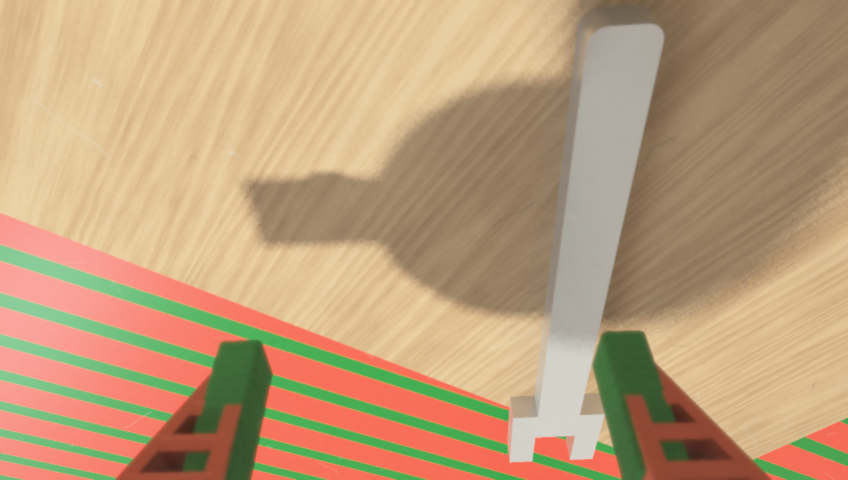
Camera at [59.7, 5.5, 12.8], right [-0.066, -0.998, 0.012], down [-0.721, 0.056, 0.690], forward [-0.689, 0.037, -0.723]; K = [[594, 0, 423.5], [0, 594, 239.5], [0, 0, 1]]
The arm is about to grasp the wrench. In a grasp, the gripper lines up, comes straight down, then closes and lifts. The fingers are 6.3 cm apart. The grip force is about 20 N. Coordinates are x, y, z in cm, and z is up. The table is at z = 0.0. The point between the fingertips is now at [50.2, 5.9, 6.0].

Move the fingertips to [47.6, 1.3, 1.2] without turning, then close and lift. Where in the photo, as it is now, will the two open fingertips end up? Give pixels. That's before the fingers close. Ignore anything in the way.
[483, 262] and [709, 257]

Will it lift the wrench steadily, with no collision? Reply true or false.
false
